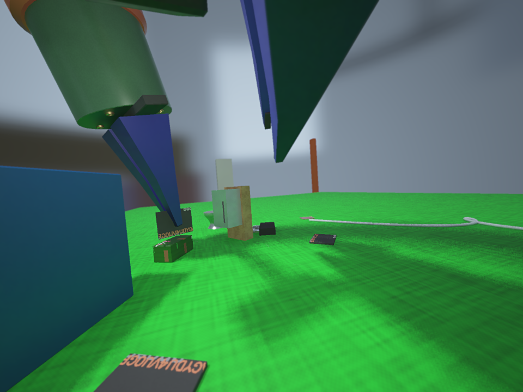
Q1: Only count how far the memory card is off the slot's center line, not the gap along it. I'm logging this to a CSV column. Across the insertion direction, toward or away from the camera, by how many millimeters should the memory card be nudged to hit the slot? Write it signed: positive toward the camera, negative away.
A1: 6.4
